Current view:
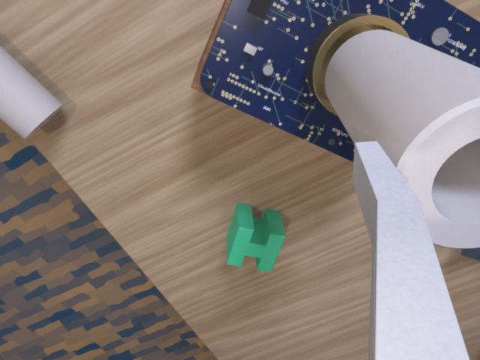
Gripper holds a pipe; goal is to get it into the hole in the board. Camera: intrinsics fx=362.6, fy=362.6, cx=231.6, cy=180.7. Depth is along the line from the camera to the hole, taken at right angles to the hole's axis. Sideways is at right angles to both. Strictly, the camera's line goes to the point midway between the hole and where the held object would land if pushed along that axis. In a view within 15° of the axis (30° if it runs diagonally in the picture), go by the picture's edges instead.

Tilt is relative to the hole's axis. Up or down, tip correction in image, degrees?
Down 4°
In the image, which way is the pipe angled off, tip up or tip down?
Tip up
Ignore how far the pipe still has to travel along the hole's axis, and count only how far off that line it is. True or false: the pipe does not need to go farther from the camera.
False
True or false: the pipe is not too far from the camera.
True
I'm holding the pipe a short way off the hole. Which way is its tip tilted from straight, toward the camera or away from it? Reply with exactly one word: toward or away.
away
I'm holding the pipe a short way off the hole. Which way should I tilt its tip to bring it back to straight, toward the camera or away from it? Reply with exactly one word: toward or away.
toward
